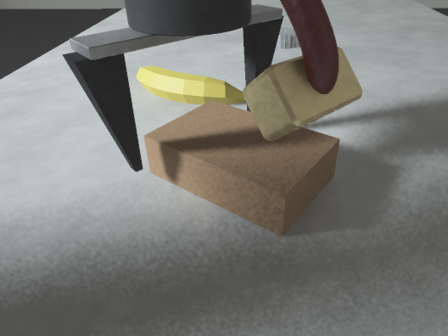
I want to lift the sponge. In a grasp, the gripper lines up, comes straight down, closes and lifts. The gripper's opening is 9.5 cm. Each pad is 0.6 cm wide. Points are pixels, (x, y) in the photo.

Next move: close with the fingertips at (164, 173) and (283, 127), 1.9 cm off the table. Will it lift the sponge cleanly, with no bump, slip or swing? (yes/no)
yes
